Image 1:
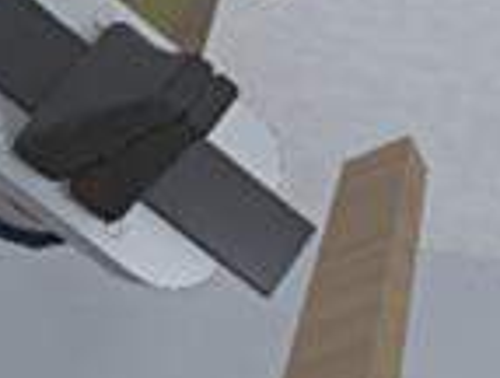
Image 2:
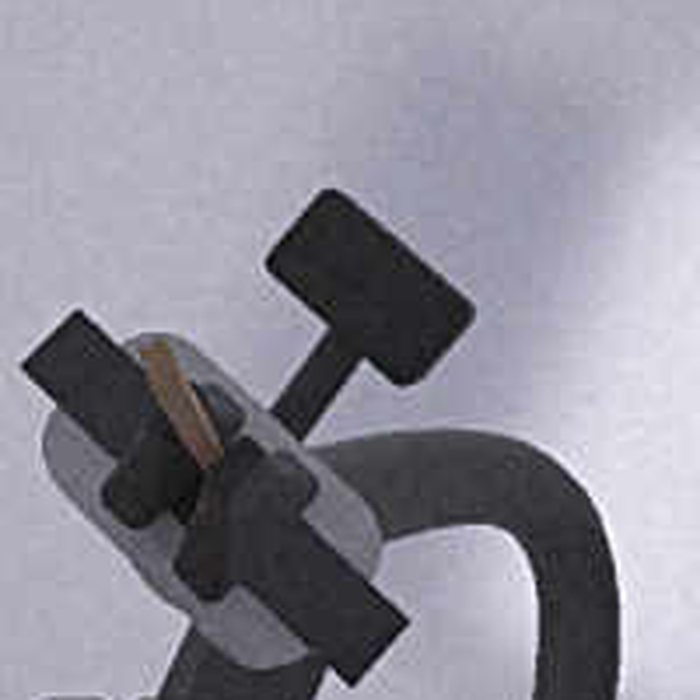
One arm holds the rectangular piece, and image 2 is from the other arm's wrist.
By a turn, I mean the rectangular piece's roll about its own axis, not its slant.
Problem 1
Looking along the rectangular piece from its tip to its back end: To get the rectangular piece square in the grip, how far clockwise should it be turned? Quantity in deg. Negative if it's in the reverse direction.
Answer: -25

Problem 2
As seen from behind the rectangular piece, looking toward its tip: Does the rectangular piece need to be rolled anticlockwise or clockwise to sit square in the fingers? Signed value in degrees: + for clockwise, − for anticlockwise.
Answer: 25

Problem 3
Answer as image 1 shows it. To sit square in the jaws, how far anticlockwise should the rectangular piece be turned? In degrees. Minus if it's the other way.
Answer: -25

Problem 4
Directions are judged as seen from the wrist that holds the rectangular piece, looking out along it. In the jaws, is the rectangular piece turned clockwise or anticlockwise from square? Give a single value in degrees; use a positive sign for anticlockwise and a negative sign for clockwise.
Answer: 25
